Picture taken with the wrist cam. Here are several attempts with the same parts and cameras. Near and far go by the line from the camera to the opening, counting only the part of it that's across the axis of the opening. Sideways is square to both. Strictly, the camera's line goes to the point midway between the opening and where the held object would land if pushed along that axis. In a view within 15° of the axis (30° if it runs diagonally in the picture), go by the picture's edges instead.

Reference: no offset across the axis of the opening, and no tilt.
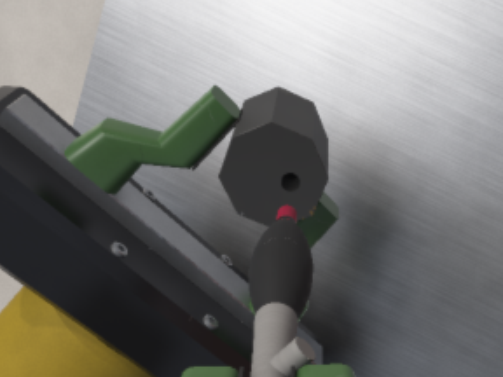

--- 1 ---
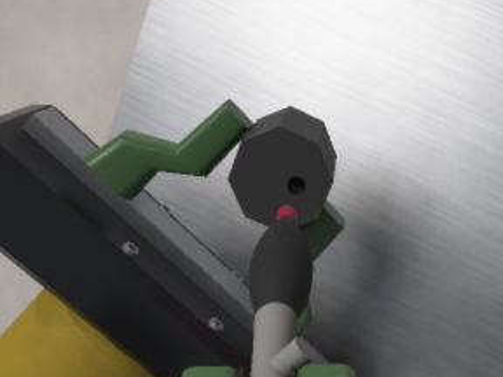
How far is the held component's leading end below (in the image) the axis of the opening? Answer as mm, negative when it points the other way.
-0.1

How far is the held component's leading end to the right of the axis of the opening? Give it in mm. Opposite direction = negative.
+0.1

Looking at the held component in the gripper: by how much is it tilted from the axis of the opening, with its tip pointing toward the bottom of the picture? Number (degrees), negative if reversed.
-7
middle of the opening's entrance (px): (296, 185)
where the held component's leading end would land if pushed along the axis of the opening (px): (296, 185)

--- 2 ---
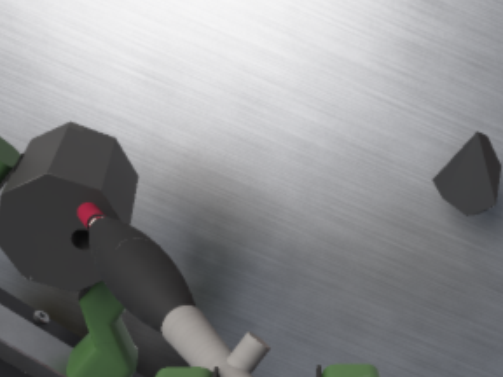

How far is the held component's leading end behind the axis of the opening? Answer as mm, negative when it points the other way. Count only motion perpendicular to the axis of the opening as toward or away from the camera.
-7.8
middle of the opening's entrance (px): (83, 239)
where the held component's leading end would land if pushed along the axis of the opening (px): (88, 210)

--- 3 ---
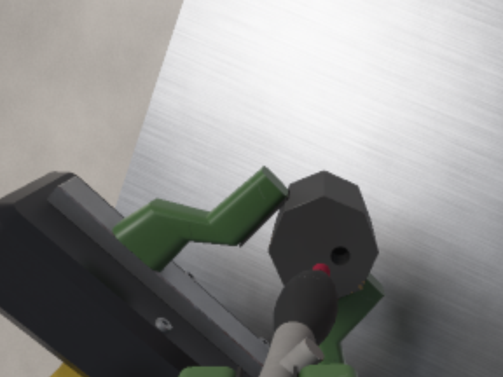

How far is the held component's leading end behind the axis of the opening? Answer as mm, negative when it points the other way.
+1.6

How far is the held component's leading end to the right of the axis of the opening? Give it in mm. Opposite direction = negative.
-5.3

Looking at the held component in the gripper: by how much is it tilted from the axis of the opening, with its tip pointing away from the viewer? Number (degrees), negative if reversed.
+3
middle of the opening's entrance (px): (340, 256)
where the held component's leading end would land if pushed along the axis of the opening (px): (321, 261)

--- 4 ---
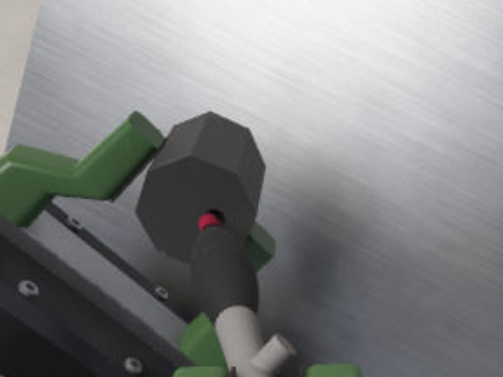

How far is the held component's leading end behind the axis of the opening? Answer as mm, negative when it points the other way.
-0.1

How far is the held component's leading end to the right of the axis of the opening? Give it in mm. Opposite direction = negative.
-1.1

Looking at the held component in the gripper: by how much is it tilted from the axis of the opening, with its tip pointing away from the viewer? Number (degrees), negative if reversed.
+6
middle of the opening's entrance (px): (214, 219)
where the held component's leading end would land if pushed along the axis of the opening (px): (210, 217)

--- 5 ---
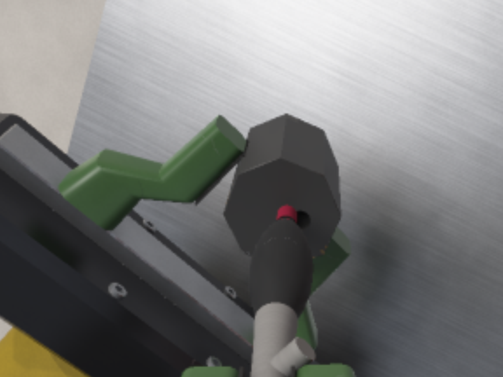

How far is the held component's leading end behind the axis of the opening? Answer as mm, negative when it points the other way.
-3.0

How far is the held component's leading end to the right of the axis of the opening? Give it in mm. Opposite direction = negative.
-3.5

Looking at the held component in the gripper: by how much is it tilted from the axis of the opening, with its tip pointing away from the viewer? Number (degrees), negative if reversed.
0
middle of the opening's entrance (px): (300, 220)
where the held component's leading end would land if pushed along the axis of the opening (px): (287, 208)
